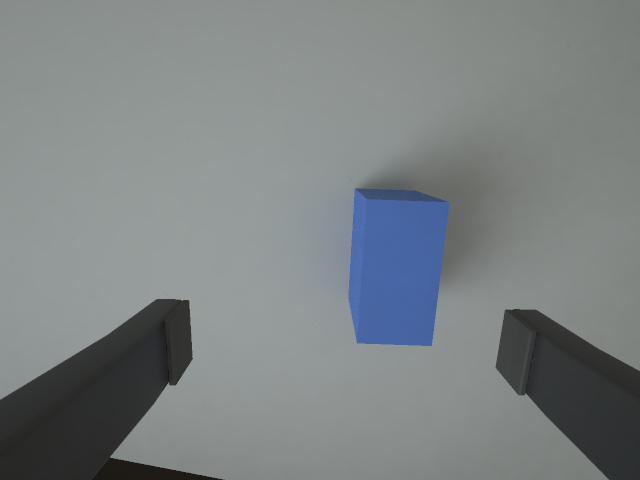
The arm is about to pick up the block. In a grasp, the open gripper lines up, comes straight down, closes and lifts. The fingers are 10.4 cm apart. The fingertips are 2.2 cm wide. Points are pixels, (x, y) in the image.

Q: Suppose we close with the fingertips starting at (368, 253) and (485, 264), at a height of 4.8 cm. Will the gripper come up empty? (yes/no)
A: yes
